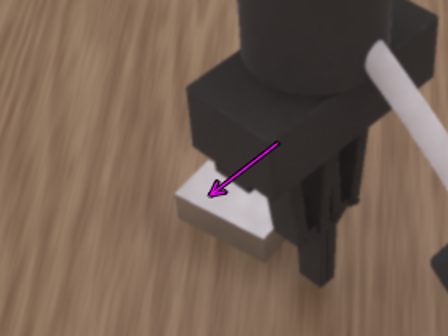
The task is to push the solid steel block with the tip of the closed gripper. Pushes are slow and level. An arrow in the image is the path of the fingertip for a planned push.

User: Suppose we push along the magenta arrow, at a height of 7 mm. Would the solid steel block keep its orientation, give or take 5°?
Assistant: No
